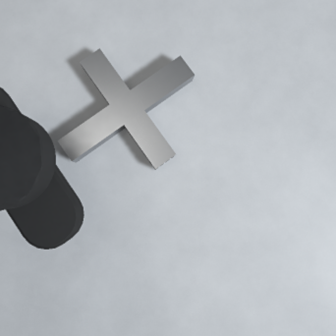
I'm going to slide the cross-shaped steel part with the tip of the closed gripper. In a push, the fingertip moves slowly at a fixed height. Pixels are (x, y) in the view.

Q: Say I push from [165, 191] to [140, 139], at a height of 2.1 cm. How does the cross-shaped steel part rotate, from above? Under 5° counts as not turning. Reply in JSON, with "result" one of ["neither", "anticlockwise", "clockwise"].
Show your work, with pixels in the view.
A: In the view, it goes mostly up.
The center of mass is at [127, 109].
The push's line passes through the center of mass.
Pushing up, through the center of mass, slides it with almost no turn.
Answer: {"result": "neither"}
